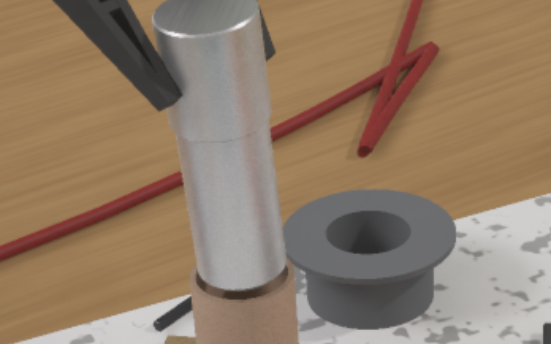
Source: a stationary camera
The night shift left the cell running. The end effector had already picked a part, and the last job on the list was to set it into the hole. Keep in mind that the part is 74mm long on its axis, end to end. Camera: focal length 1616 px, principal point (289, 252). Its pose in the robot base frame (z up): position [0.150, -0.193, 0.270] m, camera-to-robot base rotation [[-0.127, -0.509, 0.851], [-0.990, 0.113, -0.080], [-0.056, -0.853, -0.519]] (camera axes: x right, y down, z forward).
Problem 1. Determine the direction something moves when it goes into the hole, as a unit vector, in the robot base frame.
[0.00, 0.00, -1.00]

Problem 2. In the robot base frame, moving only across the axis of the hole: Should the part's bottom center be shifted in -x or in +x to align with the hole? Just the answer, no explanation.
+x

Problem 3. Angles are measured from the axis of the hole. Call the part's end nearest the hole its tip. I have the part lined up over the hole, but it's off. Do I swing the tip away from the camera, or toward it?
Toward the camera.

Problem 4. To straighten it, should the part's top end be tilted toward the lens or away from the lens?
Away from the lens, 3 degrees.

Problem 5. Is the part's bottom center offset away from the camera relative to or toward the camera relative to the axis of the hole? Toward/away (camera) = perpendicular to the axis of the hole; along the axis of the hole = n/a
toward

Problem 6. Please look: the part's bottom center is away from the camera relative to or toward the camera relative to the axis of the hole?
toward

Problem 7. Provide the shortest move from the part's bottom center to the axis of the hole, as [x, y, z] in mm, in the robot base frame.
[4.6, 0.2, 0.0]

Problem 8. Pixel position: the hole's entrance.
(241, 274)

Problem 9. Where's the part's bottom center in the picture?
(243, 269)

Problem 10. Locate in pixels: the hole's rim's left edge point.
(195, 278)

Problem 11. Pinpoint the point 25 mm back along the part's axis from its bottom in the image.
(231, 187)

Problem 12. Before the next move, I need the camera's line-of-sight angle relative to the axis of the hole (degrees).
58

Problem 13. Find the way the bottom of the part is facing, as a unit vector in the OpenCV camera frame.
[0.10, 0.82, 0.56]

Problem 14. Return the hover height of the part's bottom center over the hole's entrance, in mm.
4

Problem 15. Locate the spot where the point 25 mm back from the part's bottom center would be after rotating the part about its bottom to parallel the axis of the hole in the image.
(236, 184)

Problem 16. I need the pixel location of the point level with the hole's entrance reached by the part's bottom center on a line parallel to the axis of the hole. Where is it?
(244, 283)
